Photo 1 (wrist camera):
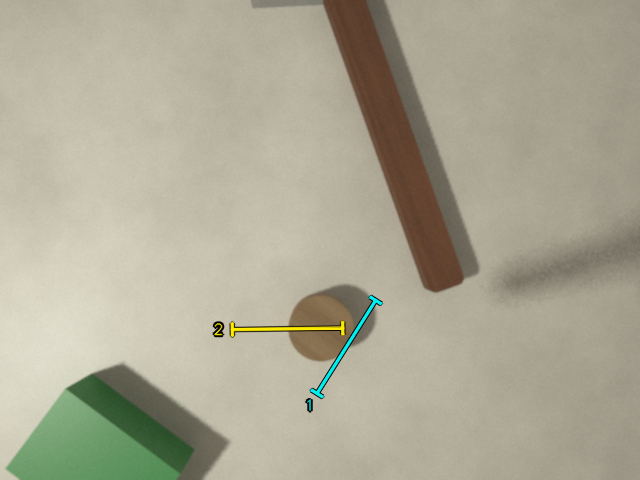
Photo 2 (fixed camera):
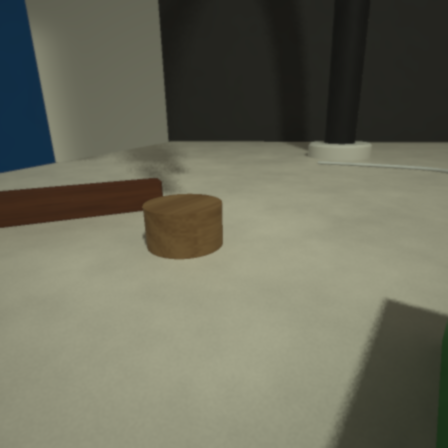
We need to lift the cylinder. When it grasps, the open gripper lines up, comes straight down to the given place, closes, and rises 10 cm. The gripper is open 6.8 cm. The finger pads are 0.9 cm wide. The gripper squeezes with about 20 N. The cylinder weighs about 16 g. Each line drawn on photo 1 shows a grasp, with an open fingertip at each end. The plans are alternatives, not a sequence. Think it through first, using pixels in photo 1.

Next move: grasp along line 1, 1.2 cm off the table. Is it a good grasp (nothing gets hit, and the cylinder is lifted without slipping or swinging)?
Open fingertips: (317, 393) and (375, 300)
Way in: clear.
The fingers overlap it by 0.9 cm from their tips.
They only catch its edge, so the first finger pushes it aside.
Answer: No

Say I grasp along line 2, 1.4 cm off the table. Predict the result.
Open fingertips: (232, 329) and (342, 328)
Way in: a finger hits the cylinder at (345, 320).
Answer: A finger hits the cylinder on the way in.
